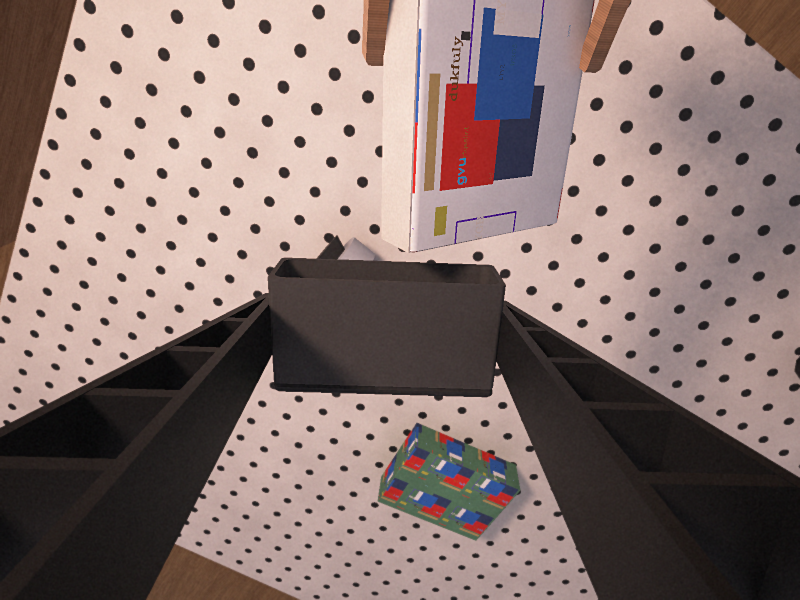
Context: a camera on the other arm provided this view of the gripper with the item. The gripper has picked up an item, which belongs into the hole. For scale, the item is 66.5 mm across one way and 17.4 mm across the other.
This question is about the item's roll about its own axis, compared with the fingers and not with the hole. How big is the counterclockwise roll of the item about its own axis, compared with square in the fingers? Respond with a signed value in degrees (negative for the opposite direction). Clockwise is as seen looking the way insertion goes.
19
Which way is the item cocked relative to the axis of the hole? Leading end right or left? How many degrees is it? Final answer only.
0°
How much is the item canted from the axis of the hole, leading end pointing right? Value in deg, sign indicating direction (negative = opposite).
0
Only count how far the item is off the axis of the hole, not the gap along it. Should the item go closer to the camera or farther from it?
Closer
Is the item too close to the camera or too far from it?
Too far
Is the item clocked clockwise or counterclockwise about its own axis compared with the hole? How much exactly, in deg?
33° counterclockwise
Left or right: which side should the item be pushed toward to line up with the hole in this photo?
left
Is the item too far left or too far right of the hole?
right
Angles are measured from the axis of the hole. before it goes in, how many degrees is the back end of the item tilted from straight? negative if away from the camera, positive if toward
+4°
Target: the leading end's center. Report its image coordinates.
[475, 230]
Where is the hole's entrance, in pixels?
[387, 271]
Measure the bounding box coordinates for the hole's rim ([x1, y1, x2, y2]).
[272, 258, 501, 284]
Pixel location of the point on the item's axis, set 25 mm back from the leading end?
[482, 155]
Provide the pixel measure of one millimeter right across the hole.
3.2
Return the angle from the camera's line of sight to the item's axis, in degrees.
73
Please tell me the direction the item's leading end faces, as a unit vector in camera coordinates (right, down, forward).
[-0.03, 0.90, 0.43]
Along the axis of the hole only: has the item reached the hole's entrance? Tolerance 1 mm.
no
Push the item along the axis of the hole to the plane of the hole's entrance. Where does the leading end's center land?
[472, 257]
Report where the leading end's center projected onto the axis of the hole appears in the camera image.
[388, 240]
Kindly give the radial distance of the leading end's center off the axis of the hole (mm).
34.8
